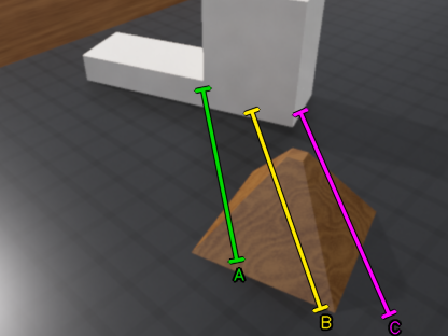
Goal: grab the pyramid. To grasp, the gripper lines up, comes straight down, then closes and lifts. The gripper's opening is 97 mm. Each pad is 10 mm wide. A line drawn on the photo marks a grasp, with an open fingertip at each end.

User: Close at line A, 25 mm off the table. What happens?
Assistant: The fingers miss it, and close on air.
